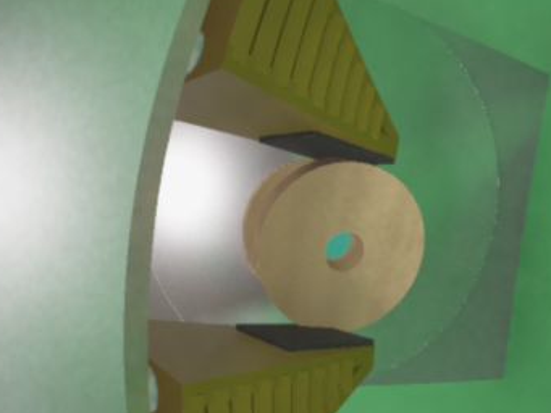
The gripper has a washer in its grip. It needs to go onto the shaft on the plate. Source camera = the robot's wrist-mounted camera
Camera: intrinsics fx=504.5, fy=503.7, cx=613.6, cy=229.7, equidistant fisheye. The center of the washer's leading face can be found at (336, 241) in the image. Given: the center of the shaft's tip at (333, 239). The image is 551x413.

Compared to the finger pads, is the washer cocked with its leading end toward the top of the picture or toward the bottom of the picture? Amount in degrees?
up, 17.8°
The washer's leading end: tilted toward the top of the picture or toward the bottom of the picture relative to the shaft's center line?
up
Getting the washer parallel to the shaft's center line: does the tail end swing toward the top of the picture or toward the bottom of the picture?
up
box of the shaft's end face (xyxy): [317, 221, 350, 257]
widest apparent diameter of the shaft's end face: 36 px
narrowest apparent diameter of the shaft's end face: 33 px
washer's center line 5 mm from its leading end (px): (343, 250)
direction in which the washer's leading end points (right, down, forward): [-0.70, -0.32, 0.64]
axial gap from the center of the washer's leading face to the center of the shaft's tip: 4.3 mm
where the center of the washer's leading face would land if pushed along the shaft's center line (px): (330, 239)
